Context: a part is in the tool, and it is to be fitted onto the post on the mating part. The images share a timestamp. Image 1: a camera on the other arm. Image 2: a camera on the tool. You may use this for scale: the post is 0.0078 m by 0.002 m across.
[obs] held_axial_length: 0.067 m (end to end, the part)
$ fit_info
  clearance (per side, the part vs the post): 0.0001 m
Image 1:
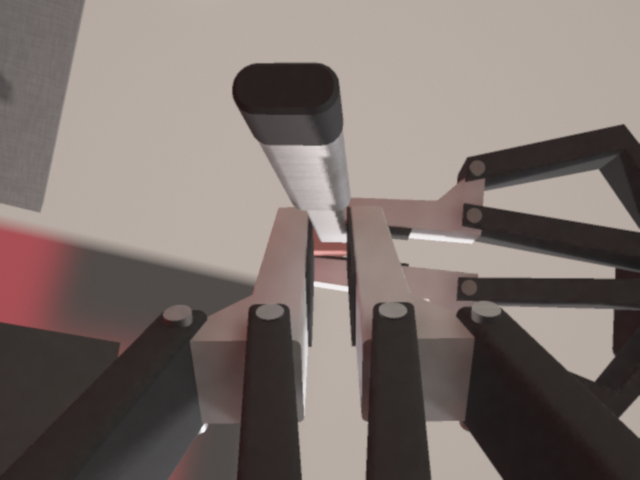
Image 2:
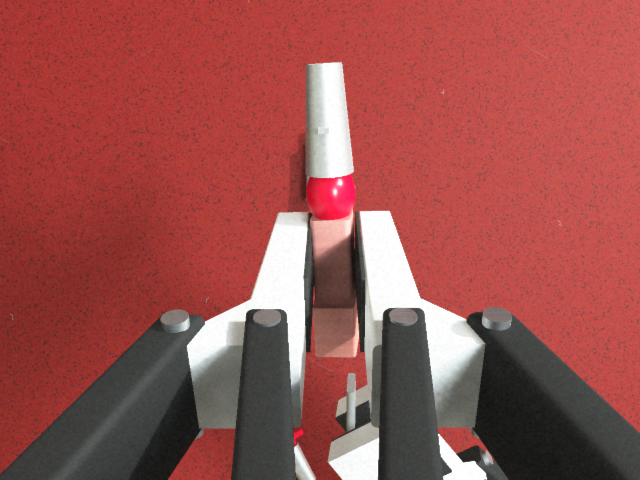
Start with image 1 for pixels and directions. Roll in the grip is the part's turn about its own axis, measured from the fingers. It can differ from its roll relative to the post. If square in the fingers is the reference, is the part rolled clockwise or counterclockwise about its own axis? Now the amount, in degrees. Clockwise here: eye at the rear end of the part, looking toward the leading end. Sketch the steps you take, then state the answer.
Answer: Across its leading end, its midline runs from (307, 234) to (360, 234)
Square in the fingers, that would run from (307, 231) to (360, 238)
So it's rolled about 7° clockwise
Final answer: Clockwise, 7°

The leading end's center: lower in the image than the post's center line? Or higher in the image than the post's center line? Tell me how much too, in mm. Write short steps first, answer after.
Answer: Leading end at (334, 234), post at (334, 238)
Gap along the axis ≈ 11.9 mm
Pushed straight on, it lands at (331, 226)
Its miss has a component of 11.6 px up in the image
Scale that way ≈ 3.68 px/mm
Offset = 11.6 / 3.68 = 3.2 mm
Final answer: Higher, 3.2 mm

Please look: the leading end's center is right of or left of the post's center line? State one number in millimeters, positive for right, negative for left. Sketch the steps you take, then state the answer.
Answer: Leading end at (334, 234), post at (334, 238)
Gap along the axis ≈ 11.9 mm
Pushed straight on, it lands at (331, 226)
Its miss has a component of 2.5 px left
Scale that way ≈ 3.74 px/mm
Offset = 2.5 / 3.74 = 0.7 mm
Final answer: -0.7

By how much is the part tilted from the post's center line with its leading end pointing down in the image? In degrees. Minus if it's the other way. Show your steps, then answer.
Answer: Leading end at (334, 234)
50 mm back along its center line: (321, 251)
If it were straight, that would be at (341, 259)
The difference has a component of 7.6 px up in the image
At about 2.66 px/mm, that's 7.6 / 2.66 = 2.9 mm
Its rear end leans asin(2.9 / 50) = 3° that way, so its leading end points down in the image
Final answer: 3

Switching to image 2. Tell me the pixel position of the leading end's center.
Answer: (338, 342)

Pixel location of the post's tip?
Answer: (351, 382)

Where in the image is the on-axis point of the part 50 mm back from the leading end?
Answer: (328, 141)

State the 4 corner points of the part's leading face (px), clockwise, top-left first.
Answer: (323, 328), (360, 328), (355, 358), (315, 357)

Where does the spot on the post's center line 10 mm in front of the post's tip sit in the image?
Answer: (351, 351)

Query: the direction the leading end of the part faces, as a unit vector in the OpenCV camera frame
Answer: [0.06, 0.95, 0.30]

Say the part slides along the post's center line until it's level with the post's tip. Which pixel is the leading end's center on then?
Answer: (339, 380)

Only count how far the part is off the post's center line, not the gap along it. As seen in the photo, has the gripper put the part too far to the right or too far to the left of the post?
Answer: It has put it too far to the left.

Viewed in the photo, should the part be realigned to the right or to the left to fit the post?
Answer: Right

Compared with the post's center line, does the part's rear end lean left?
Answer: Yes

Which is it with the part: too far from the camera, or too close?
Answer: Too far from the camera, 1.0 mm.
